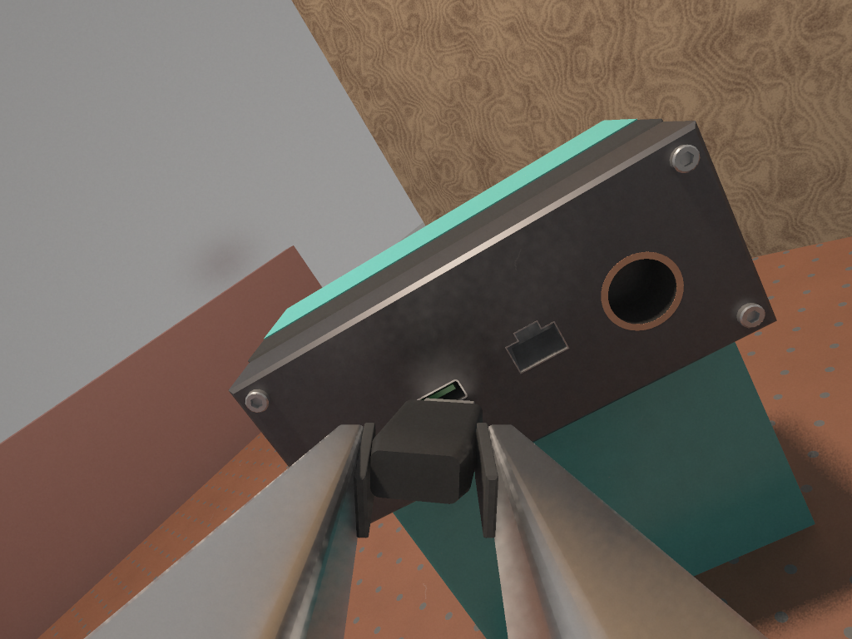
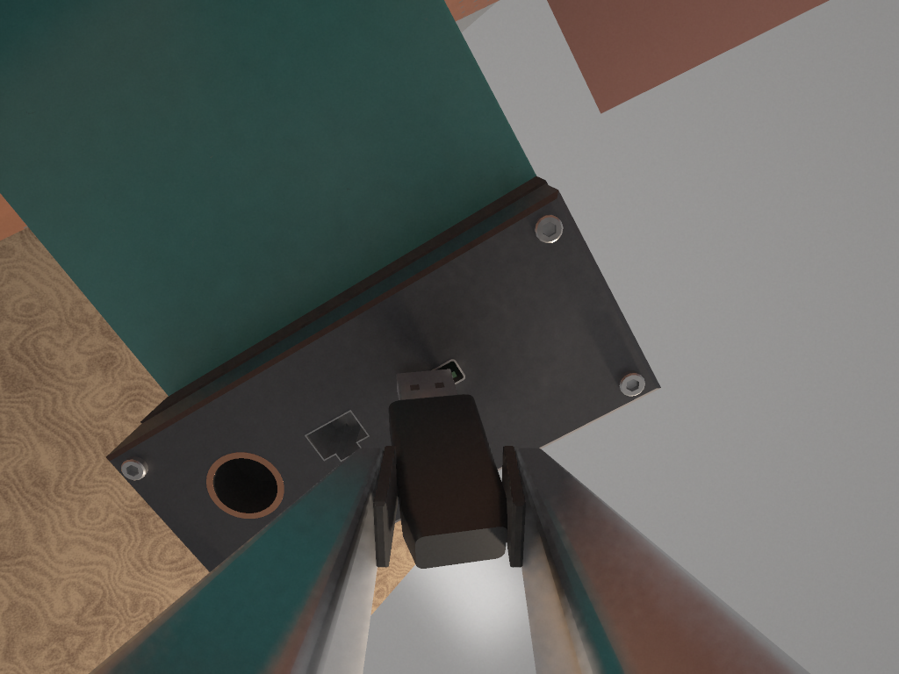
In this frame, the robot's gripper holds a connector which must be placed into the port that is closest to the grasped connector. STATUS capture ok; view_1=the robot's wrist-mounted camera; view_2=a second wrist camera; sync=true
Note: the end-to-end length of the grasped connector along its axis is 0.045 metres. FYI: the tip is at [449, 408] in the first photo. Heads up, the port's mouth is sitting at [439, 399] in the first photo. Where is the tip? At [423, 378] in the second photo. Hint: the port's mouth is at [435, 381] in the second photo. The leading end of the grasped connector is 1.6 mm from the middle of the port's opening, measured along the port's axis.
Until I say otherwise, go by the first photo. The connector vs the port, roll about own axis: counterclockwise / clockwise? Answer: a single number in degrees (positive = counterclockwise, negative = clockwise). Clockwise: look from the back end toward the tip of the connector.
-31

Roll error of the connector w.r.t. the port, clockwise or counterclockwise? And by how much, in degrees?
clockwise, 31°

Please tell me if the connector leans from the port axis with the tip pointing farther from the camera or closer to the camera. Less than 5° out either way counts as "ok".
farther

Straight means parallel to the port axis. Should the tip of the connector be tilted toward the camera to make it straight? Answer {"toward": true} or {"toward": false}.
{"toward": true}

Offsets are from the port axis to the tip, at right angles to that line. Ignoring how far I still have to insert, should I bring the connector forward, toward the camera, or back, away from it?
I should bring it forward.

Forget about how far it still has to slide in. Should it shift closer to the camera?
Yes

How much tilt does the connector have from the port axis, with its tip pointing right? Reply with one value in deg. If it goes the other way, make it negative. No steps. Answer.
9

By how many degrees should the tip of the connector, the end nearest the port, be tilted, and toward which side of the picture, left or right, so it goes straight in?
9° to the left

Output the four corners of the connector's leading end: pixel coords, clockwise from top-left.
[425, 397], [474, 400], [474, 419], [425, 415]

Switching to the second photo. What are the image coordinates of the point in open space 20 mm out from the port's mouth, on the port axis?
[432, 423]

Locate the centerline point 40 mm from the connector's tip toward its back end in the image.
[456, 524]

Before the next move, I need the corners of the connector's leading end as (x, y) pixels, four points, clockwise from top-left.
[396, 372], [450, 368], [450, 384], [396, 389]

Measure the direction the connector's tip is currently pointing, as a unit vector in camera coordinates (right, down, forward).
[-0.17, -0.54, 0.82]

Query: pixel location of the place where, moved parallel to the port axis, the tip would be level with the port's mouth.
[423, 375]

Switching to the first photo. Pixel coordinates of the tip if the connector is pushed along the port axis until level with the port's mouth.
[449, 405]

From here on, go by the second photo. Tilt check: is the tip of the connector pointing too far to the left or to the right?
left

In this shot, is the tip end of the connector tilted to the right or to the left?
It's tilted to the left.

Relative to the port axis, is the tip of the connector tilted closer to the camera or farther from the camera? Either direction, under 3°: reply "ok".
closer

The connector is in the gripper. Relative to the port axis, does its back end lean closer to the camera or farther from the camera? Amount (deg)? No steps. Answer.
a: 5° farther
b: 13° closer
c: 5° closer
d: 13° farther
d
